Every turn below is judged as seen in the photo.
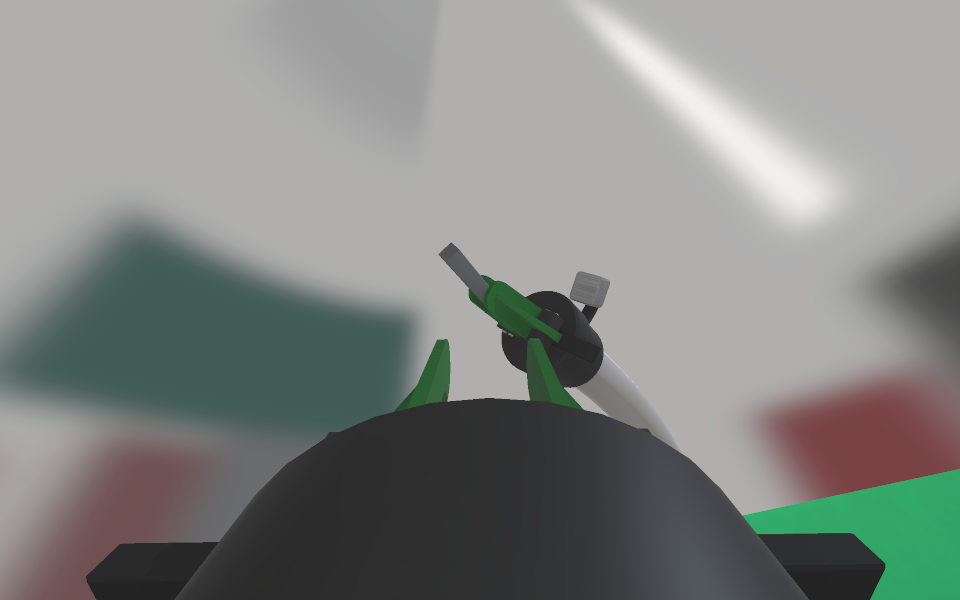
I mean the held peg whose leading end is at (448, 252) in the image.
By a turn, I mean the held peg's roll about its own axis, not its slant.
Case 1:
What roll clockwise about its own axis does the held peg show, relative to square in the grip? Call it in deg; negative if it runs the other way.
15
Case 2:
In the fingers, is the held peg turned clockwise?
Yes
